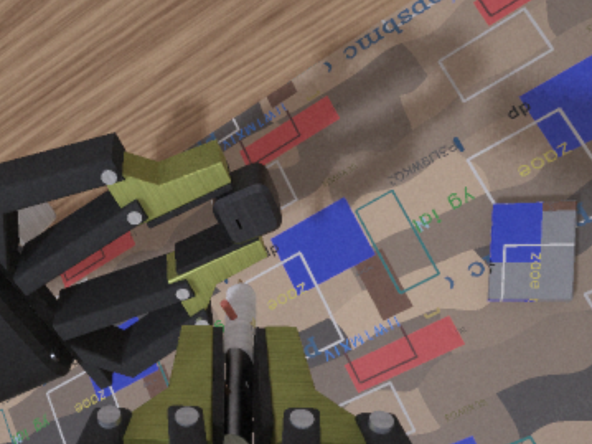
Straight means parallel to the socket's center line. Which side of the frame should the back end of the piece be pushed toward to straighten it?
Right
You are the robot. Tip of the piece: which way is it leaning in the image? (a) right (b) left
a
